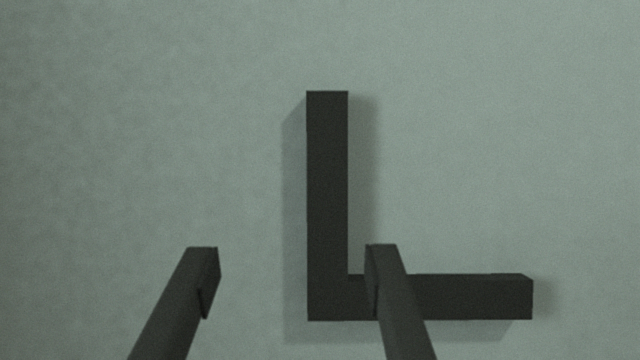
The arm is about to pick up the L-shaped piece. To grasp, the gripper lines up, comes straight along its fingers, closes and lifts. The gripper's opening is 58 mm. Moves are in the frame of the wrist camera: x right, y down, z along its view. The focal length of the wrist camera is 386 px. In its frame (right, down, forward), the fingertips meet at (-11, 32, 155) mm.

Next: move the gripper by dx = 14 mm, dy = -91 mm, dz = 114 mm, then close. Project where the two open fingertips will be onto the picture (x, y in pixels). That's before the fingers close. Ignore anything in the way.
(282, 95) and (365, 94)

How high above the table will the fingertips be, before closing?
15 mm

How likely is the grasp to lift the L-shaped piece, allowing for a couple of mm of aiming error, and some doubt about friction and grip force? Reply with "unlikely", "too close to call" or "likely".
too close to call
